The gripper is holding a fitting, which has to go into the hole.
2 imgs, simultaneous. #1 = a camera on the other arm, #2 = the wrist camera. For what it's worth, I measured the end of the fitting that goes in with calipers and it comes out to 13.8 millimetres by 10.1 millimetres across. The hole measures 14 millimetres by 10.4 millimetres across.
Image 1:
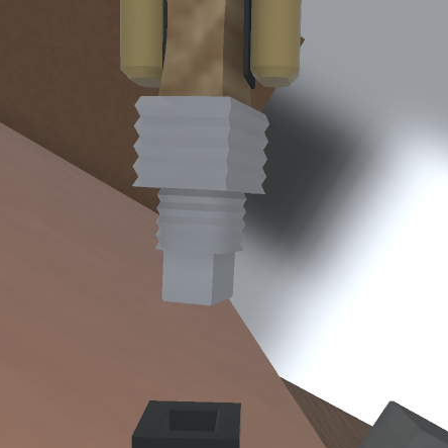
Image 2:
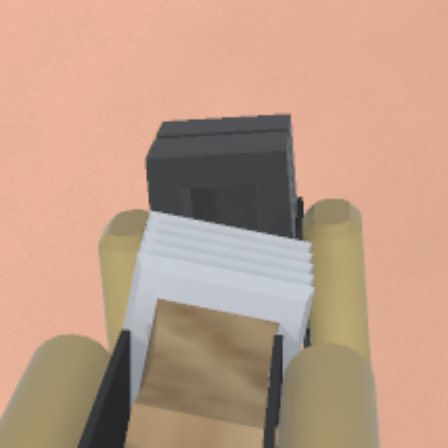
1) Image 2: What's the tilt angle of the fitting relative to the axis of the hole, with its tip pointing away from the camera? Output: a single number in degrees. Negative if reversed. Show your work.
Tip at (216, 276)
30 mm back along its center line: (204, 370)
If it were straight, that would be at (194, 372)
The difference has a component of 4.6 px towards the camera
At about 8.86 px/mm, that's 4.6 / 8.86 = 0.5 mm
Its rear end leans asin(0.5 / 30) = 1° that way, so its tip points away from the camera
Answer: 1

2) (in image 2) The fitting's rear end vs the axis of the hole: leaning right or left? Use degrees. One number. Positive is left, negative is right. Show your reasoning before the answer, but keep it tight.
Tip at (216, 276)
30 mm back along its center line: (204, 370)
If it were straight, that would be at (194, 372)
The difference has a component of 8.7 px right
At about 9.42 px/mm, that's 8.7 / 9.42 = 0.9 mm
Its rear end leans asin(0.9 / 30) = 2° that way, so its tip points left
Answer: -2

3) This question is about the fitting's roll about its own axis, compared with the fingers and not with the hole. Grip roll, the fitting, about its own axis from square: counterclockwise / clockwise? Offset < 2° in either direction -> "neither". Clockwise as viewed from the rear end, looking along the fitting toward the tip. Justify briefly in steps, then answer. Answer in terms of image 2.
Across its tip, its midline runs from (178, 268) to (253, 283)
Square in the fingers, that would run from (177, 275) to (254, 276)
So it's rolled about 11° clockwise
Answer: clockwise

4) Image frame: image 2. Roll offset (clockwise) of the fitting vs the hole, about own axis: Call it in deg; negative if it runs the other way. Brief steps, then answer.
Across its tip, its midline runs from (178, 268) to (253, 283)
Matched to the hole, that would run from (178, 278) to (254, 273)
So it's rolled about 16° clockwise
Answer: 16

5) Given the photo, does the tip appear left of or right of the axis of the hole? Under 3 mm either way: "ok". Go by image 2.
ok

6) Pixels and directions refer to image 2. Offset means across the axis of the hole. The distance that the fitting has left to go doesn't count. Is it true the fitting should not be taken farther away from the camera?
No

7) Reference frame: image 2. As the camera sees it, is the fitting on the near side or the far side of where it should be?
the near side
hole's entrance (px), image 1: (190, 418)
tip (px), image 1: (198, 299)
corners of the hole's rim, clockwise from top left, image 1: (169, 407), (217, 408), (214, 430), (160, 429)
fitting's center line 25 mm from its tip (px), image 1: (204, 172)
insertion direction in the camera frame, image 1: [-0.02, 0.99, 0.15]
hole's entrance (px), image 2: (222, 235)
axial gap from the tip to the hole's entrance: 24.0 mm
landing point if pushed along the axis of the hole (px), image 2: (228, 218)
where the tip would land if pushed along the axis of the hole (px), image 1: (197, 414)
